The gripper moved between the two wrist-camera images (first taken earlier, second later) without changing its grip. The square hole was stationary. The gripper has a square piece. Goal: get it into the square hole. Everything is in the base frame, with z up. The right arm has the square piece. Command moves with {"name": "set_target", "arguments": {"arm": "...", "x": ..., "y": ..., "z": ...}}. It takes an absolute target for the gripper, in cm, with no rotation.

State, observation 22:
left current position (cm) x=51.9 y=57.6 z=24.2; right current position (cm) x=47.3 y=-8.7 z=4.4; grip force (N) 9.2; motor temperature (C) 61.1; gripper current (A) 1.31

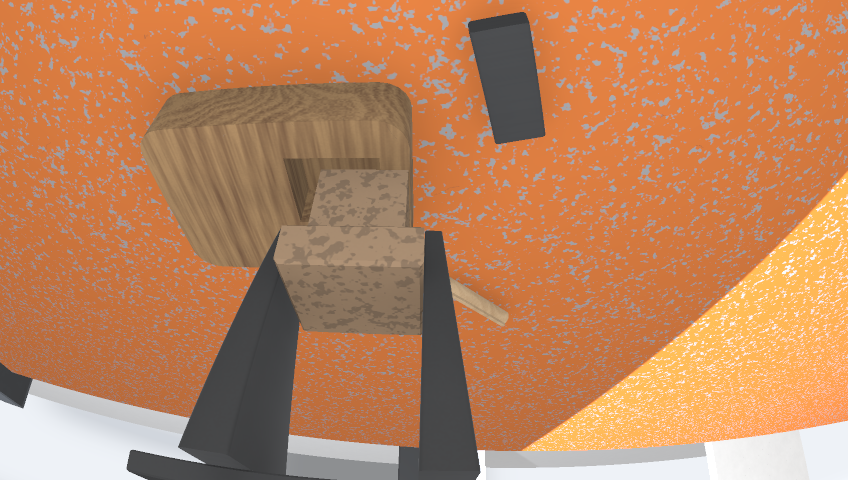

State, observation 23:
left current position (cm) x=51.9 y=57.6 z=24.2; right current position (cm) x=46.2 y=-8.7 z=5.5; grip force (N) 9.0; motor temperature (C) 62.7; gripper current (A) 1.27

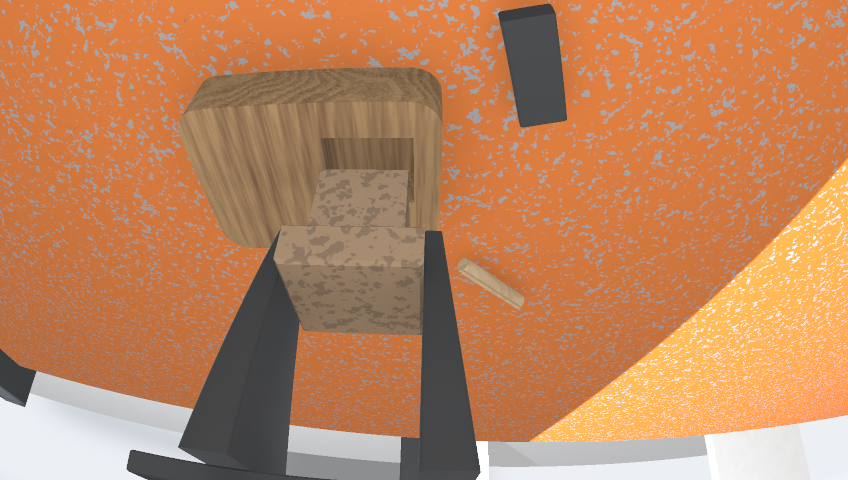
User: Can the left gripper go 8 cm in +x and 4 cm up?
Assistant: {"name": "set_target", "arguments": {"arm": "left", "x": 59.9, "y": 57.6, "z": 28.2}}
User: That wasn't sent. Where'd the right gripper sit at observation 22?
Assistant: x=47.3 y=-8.7 z=4.4
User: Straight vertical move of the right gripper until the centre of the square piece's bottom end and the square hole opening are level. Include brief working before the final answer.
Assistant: Now at x=46.2 y=-8.7 z=5.5
Move by x=0.0 y=0.0 z=-1.4
x: 46.2 + 0.0 = 46.2
y: -8.7 + 0.0 = -8.7
z: 5.5 - 1.4 = 4.1
Answer: {"name": "set_target", "arguments": {"arm": "right", "x": 46.2, "y": -8.7, "z": 4.1}}
